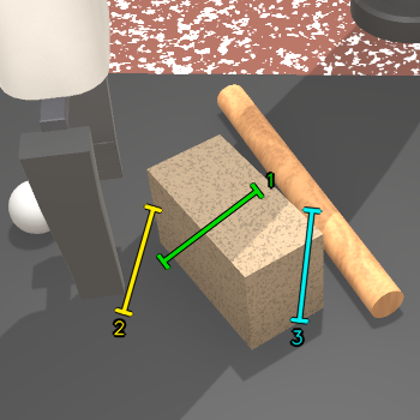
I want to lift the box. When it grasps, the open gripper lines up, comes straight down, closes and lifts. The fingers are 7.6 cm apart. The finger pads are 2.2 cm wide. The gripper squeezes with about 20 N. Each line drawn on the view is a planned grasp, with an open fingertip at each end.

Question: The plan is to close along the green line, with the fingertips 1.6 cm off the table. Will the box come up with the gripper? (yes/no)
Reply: yes
